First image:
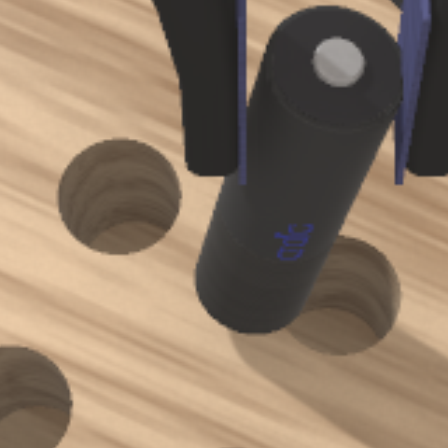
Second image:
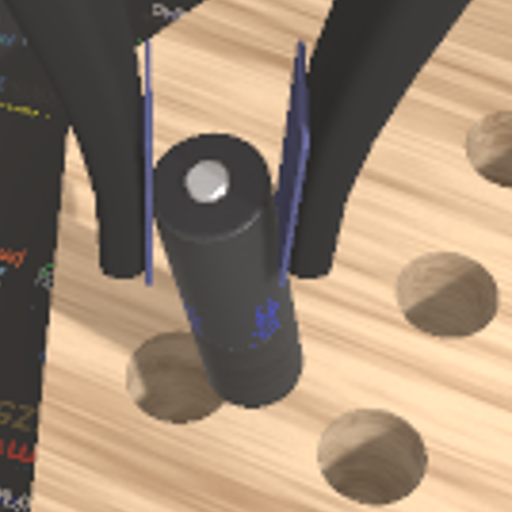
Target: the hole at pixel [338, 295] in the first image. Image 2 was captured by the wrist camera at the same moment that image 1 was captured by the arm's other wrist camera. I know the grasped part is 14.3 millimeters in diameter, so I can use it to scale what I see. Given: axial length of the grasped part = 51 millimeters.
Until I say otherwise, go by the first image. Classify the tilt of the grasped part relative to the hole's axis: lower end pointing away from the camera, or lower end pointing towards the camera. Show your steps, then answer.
Lower end at (251, 283)
50 mm back along its center line: (337, 65)
If it were straight, that would be at (250, 114)
The difference has a component of 59.8 px away from the camera
At about 9.58 px/mm, that's 59.8 / 9.58 = 6.2 mm
Its rear end leans asin(6.2 / 50) = 7° that way, so its lower end points towards the camera
Answer: towards
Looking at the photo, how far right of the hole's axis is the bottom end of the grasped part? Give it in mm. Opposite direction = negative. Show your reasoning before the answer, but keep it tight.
Lower end at (251, 283), hole at (338, 295)
Gap along the axis ≈ 4.0 mm
Pushed straight in, it lands at (251, 293)
Its miss has a component of 87.1 px left
Scale that way ≈ 7.94 px/mm
Offset = 87.1 / 7.94 = 11.0 mm
Answer: -11.0
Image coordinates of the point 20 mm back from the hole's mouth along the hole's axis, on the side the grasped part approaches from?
(346, 240)
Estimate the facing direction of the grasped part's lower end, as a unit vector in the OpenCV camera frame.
[-0.17, 0.35, 0.92]
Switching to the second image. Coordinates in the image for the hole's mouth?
(178, 376)
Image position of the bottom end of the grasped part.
(254, 364)
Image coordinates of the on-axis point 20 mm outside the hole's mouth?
(180, 302)
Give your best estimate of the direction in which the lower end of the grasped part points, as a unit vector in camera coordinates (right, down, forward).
[0.17, 0.33, 0.93]
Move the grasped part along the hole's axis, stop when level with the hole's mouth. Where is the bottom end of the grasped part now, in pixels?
(252, 378)
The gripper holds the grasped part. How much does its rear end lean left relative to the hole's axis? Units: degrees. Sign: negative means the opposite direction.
9
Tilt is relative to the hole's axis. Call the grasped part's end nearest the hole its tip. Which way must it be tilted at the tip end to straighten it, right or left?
left
